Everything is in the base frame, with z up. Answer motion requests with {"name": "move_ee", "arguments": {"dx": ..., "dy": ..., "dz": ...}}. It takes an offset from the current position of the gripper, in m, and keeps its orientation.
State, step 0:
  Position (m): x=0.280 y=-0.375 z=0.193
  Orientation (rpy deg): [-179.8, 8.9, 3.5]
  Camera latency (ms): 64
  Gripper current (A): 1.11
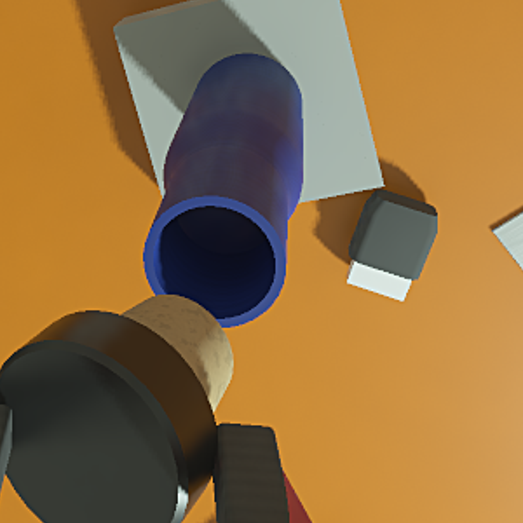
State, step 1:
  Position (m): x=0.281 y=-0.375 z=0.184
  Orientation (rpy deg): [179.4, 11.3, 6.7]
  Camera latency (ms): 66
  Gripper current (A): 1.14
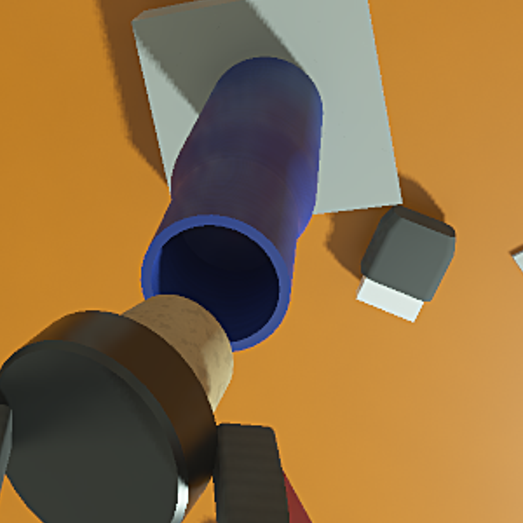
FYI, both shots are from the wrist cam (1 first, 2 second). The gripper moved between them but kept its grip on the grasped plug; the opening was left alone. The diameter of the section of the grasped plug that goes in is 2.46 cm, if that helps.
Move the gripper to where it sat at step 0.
{"name": "move_ee", "arguments": {"dx": -0.001, "dy": 0.000, "dz": 0.009}}

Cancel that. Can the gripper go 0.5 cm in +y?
{"name": "move_ee", "arguments": {"dx": 0.000, "dy": 0.005, "dz": 0.000}}

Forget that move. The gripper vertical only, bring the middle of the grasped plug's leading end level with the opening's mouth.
{"name": "move_ee", "arguments": {"dx": 0.000, "dy": 0.000, "dz": -0.018}}
